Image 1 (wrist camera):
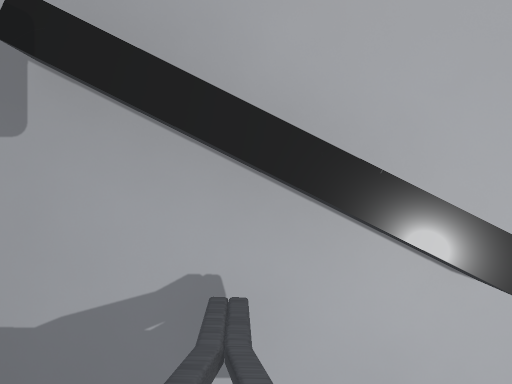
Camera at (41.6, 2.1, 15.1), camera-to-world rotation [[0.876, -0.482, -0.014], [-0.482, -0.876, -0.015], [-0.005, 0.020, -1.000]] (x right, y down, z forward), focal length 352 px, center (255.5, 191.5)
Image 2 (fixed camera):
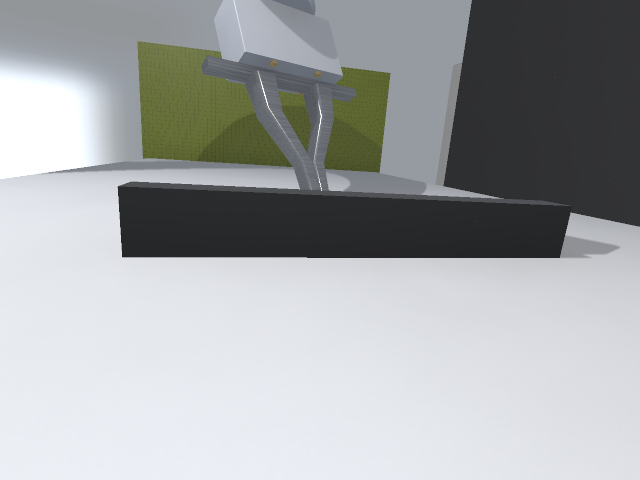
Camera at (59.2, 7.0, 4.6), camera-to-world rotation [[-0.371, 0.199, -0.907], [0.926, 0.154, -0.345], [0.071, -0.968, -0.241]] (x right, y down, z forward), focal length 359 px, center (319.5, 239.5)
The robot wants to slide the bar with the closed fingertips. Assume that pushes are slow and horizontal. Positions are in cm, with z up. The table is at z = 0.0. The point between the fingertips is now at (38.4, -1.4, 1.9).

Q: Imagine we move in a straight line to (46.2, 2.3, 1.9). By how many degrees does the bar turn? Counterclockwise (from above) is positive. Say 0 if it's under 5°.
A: 22

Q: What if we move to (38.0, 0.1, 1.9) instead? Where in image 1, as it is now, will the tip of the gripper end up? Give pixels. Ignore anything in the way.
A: (200, 276)
